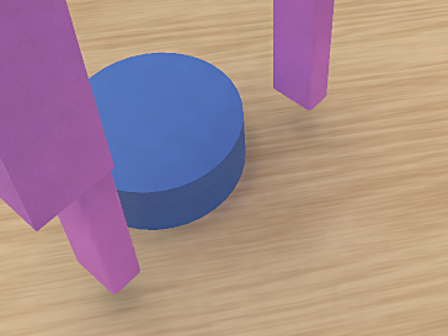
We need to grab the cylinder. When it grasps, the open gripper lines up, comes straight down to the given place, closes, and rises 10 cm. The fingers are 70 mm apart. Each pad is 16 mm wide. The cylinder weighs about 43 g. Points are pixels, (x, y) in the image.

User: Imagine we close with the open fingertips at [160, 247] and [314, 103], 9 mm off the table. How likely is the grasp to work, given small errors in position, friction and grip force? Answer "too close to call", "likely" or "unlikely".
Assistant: unlikely
